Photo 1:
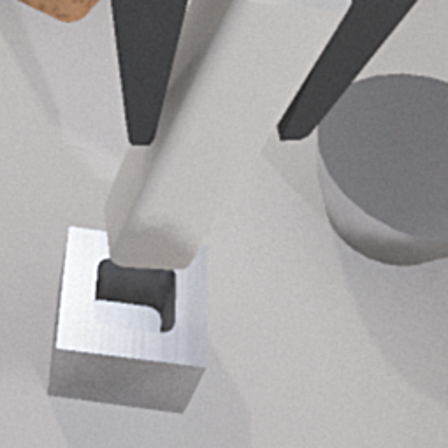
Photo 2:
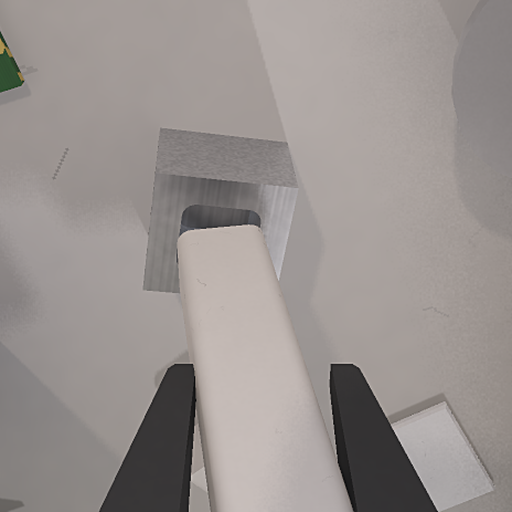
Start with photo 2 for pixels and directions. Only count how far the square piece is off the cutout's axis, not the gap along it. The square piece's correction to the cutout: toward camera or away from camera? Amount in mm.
Away from camera, 3.9 mm.

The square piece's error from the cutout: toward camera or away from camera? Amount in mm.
Toward camera, 3.9 mm.

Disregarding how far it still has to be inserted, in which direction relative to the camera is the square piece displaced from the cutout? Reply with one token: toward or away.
toward

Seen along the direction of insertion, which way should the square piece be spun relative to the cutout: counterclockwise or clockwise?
It should be spun clockwise.

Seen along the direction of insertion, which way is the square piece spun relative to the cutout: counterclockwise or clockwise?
It's spun counterclockwise.

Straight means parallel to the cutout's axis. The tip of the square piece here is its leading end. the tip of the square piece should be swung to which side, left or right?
right

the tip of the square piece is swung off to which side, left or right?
left

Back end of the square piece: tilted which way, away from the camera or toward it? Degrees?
Away from the camera, 2°

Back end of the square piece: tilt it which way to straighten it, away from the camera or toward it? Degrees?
Toward the camera, 2°
